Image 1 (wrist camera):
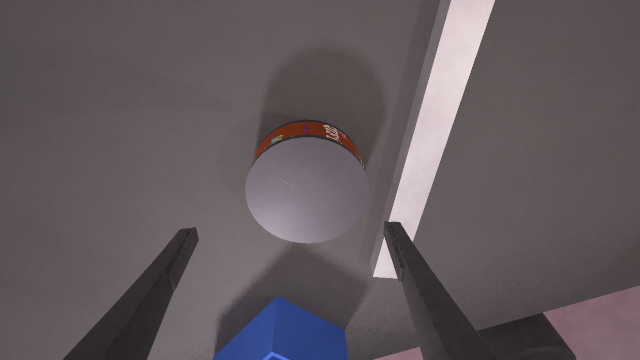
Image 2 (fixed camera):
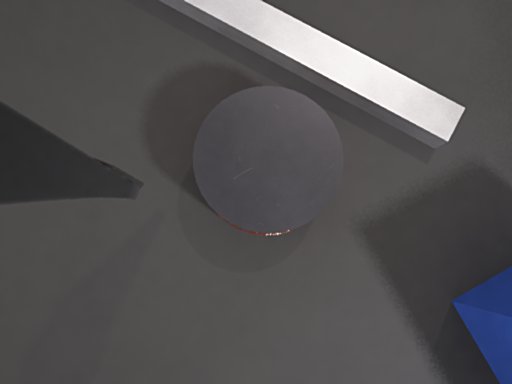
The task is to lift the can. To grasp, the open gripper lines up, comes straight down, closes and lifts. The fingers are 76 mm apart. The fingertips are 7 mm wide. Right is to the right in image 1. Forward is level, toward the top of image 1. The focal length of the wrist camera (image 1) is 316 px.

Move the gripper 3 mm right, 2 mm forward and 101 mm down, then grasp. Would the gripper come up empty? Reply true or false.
true

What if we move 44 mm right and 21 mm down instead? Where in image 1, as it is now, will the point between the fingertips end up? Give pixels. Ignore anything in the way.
(386, 200)

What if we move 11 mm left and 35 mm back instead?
(270, 291)
